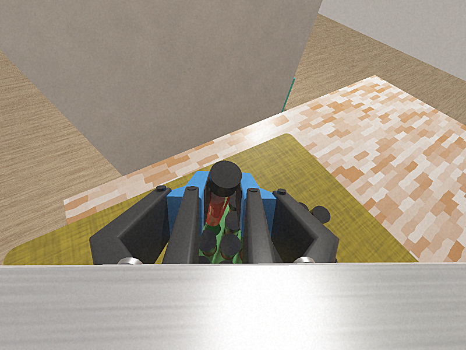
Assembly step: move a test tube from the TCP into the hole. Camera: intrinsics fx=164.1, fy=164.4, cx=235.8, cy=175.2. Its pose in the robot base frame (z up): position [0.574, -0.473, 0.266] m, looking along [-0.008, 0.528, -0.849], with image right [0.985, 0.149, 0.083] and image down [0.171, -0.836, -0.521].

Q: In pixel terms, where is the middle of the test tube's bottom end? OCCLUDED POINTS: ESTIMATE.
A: (213, 218)

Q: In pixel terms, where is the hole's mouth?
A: (213, 228)

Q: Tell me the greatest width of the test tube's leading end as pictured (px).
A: 14

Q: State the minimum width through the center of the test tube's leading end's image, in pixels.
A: 13

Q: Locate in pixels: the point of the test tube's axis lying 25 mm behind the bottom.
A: (215, 211)

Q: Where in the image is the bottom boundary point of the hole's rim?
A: (213, 236)

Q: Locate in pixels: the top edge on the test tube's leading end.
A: (213, 212)

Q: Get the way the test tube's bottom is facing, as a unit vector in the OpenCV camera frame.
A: [-0.20, 0.51, 0.84]

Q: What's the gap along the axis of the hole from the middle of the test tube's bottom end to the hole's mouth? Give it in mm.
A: Can't tell exactly when looking along the axis: probably 34 to 57 mm. A side view would help.

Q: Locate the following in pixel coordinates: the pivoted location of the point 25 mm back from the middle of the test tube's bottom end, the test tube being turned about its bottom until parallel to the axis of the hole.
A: (212, 211)

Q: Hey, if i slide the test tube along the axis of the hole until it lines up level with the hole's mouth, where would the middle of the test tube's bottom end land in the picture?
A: (214, 228)

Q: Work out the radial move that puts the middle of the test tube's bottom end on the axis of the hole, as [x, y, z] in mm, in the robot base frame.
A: [-0.9, -0.1, 0.0]

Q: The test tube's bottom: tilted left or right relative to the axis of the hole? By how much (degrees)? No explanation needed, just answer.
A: 7° left

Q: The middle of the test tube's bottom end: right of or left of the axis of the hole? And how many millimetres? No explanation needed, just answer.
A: 0.9 mm right

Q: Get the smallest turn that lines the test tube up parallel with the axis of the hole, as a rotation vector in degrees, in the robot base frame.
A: [1, -7, 0]

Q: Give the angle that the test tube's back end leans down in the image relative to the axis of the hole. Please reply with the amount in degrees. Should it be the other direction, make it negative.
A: 0

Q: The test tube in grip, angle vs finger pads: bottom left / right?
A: left
